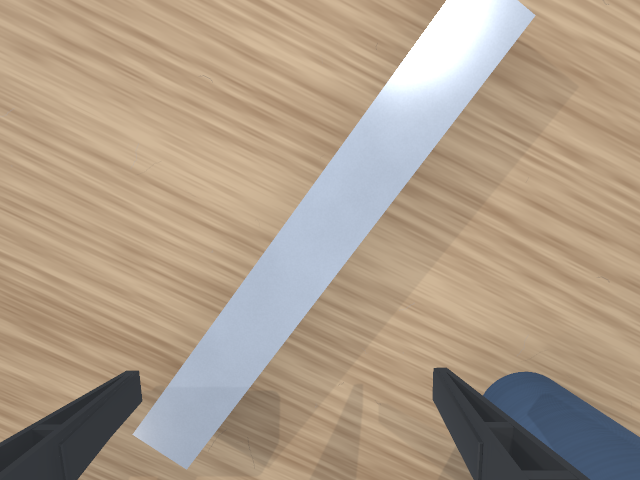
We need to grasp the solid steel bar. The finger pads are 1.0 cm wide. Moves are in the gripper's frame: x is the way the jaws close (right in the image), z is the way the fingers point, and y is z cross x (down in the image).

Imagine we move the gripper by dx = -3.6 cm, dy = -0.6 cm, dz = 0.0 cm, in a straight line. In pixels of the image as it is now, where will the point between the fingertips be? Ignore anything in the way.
[164, 368]

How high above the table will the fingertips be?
6.2 cm

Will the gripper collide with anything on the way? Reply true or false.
false

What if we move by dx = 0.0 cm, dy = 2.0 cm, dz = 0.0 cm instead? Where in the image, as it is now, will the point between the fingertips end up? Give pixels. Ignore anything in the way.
[287, 443]

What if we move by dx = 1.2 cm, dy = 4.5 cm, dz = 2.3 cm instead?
[326, 455]
